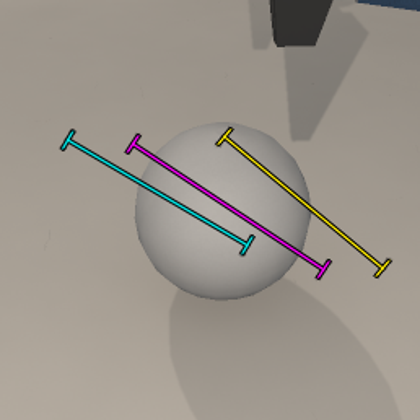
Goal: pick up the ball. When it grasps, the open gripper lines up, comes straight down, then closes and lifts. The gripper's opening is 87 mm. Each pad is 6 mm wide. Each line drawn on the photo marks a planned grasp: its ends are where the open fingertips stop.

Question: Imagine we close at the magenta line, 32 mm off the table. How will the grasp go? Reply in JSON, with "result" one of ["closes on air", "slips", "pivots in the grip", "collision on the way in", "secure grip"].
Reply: {"result": "secure grip"}
